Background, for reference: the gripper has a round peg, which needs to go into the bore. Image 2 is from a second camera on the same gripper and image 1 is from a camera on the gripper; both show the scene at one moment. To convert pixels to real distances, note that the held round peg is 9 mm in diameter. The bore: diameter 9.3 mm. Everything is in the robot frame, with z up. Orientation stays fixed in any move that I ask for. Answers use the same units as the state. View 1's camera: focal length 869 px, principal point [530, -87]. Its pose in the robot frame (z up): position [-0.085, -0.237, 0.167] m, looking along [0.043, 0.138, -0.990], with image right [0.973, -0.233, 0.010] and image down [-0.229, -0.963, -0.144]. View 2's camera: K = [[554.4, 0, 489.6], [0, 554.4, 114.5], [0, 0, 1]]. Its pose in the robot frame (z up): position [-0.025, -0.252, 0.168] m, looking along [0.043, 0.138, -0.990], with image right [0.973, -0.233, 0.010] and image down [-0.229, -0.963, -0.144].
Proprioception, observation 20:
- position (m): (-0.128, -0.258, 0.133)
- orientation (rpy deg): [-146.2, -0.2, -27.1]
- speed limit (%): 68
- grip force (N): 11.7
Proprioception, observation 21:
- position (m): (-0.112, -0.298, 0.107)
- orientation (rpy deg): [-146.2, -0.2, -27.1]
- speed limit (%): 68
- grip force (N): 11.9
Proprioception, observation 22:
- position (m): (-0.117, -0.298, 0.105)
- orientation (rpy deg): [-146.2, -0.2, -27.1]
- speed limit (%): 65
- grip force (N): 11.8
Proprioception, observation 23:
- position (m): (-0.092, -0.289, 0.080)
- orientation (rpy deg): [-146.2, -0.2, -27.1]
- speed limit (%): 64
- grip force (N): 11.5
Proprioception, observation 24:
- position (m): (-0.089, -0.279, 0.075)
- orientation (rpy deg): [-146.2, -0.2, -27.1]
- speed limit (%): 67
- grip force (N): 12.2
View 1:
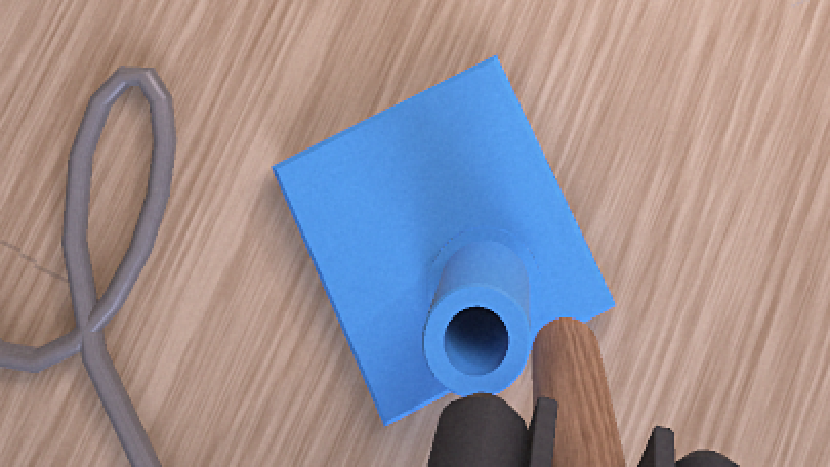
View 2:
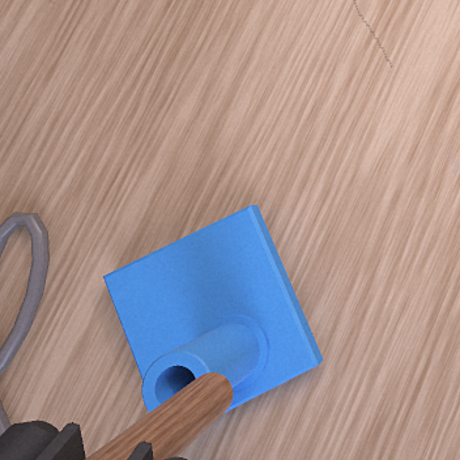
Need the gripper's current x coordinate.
-0.089 m
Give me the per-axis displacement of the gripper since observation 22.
(0.028, 0.019, -0.030)
